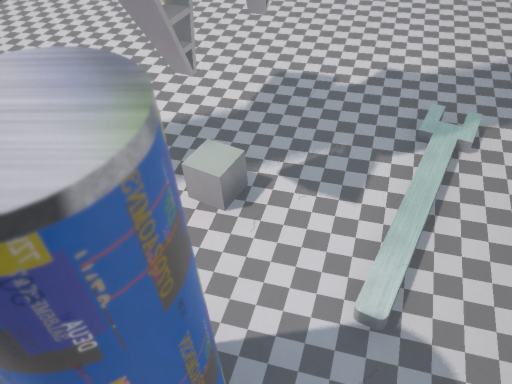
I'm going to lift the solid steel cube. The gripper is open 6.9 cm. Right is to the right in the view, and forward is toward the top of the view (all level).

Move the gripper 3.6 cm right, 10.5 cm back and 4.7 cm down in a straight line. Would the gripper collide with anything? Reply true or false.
true
